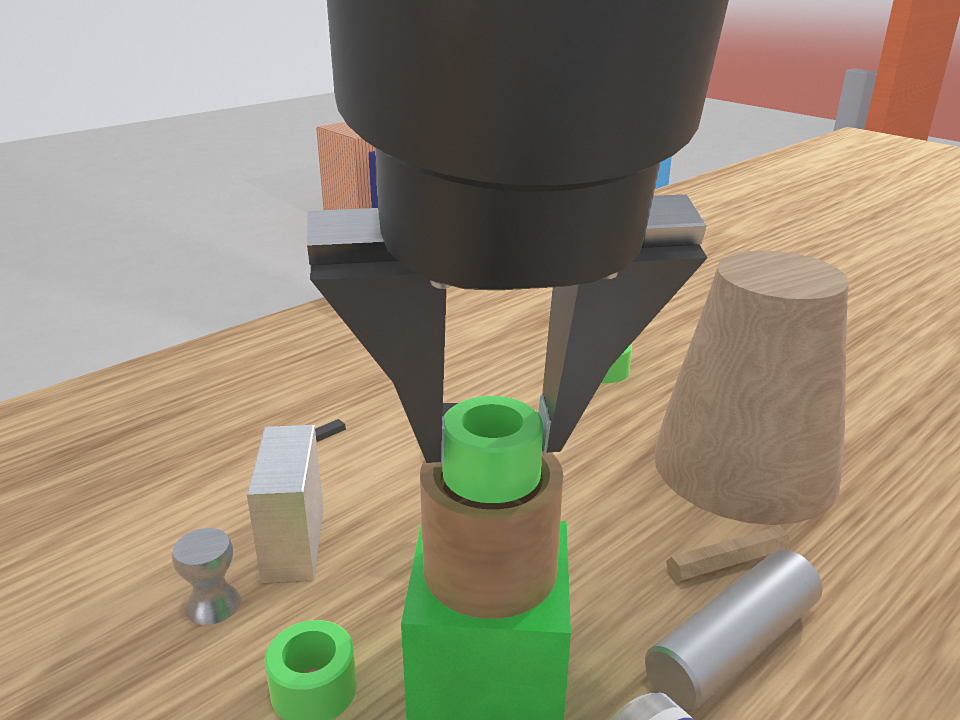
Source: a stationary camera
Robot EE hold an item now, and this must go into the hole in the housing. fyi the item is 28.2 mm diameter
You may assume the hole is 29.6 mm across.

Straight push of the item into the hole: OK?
Yes. It's lined up and straight, so guide it straight in.
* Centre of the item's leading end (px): (491, 472)
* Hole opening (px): (491, 472)
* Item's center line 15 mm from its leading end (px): (492, 428)
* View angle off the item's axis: 53°
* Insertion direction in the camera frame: [0.00, 0.88, 0.47]
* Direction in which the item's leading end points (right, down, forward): [0.00, 0.88, 0.47]
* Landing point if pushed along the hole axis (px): (491, 472)
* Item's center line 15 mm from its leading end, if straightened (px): (492, 428)
